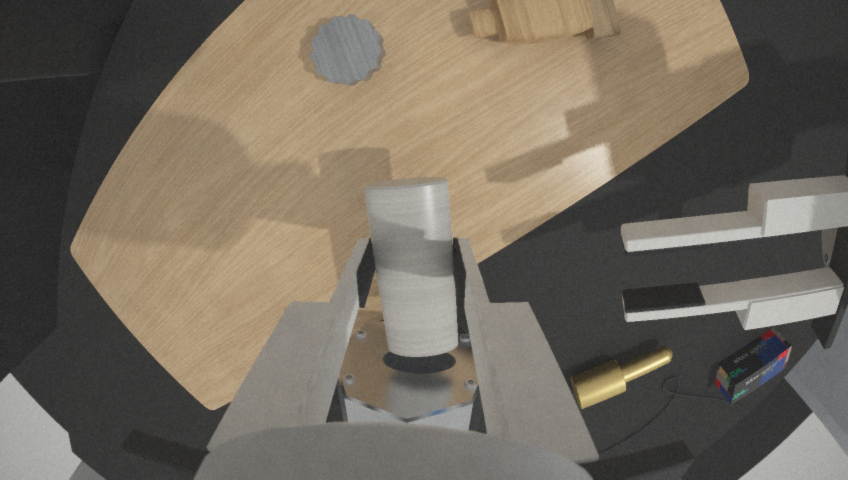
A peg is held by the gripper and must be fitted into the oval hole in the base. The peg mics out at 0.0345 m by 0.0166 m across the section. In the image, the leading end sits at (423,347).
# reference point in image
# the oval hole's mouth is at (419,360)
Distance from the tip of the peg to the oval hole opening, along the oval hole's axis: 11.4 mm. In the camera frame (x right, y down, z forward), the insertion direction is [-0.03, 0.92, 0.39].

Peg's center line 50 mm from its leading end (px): (413,254)
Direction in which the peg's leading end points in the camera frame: [0.09, 0.93, 0.35]
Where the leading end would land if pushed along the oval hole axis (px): (422,364)
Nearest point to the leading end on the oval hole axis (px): (419,343)
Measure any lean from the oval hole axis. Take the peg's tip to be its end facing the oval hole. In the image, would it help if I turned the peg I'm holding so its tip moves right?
No
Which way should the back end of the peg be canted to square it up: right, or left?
It should be canted right.
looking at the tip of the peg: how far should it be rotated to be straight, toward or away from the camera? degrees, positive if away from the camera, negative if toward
+2°
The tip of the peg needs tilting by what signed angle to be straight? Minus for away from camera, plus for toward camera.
-2°
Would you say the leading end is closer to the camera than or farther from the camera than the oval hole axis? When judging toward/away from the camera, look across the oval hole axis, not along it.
Closer
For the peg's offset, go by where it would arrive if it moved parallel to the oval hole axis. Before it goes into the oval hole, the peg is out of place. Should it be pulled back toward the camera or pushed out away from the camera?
Pushed out
